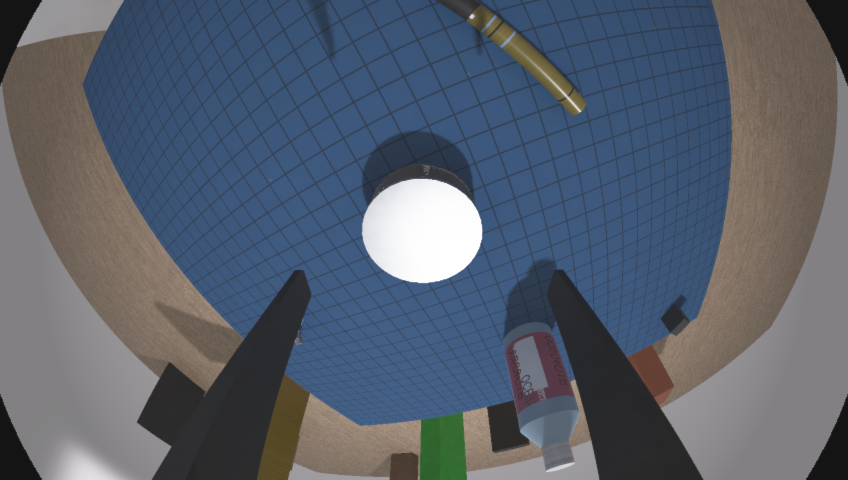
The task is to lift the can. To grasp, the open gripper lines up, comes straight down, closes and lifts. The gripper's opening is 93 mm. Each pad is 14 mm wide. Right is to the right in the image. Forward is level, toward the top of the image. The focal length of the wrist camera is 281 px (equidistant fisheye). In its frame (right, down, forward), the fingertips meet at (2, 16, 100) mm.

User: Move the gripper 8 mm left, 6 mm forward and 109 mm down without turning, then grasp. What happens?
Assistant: A finger catches its edge, and pushes it aside.
